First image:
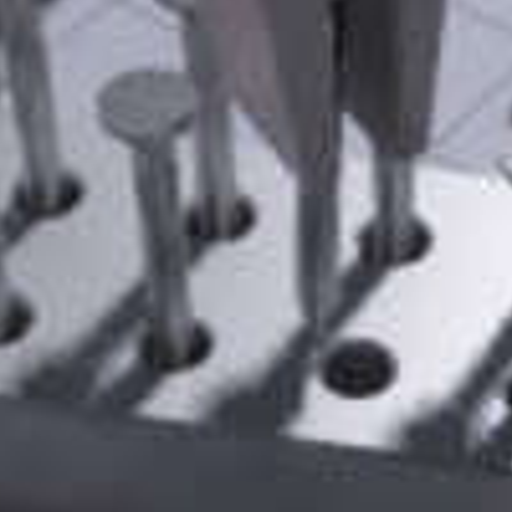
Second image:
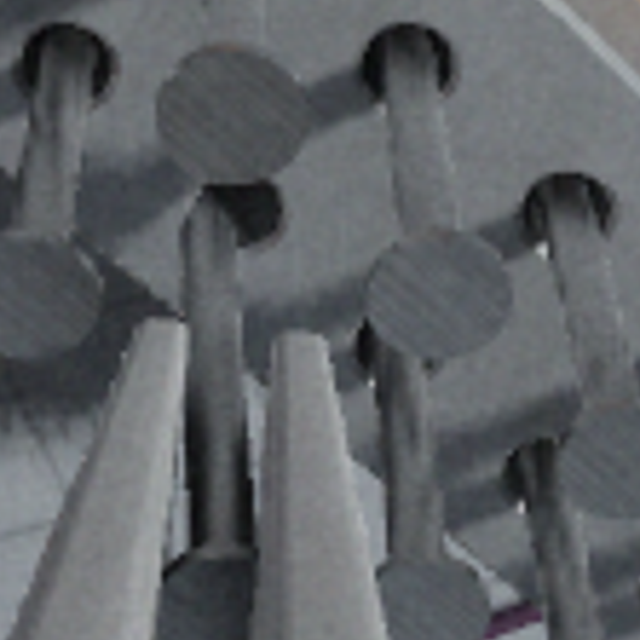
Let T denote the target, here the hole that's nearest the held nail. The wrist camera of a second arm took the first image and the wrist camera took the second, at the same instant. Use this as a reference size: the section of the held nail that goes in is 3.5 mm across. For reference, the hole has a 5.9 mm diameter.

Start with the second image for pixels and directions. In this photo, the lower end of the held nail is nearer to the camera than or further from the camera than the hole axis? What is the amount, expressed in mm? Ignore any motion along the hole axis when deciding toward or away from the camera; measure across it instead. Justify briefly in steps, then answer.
The second image: tip at [204, 191], hole at [237, 214]
The first image: tip at [316, 345], hole at [357, 368]
Let g be the gap along the axis, d the offset away from the second image's camera, and s the offset to the right in the second image
s ≈ -2.2 mm
In the second image it looks -1.5 mm out along the axis: 0.52 g + 0.85 d + 0.01 s = -1.5
In the first image it looks 2.0 mm out along the axis: 0.68 g - 0.63 d + 0.37 s = 2.0
Solving: g = 1.6 mm, d = -2.7 mm
Final answer: Nearer, 2.7 mm
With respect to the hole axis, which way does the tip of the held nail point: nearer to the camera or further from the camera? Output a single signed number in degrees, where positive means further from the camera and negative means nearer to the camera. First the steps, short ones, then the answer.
If it were straight, the held nail would be seen about 31° from end-on
It's seen about 31° from end-on
Its rear end leans 31 - 31 = 0°
Final answer: 0
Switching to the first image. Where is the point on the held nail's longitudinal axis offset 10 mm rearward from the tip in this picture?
[317, 257]
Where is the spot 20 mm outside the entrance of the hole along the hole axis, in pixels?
[351, 190]
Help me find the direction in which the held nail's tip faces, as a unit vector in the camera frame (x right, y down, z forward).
[-0.06, 0.69, 0.72]
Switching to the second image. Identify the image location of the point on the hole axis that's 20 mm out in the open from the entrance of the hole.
[234, 394]
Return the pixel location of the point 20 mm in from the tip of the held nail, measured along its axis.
[213, 373]
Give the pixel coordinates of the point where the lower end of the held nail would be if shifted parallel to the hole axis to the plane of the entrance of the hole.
[205, 178]
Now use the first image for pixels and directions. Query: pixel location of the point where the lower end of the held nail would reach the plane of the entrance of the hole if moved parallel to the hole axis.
[317, 358]
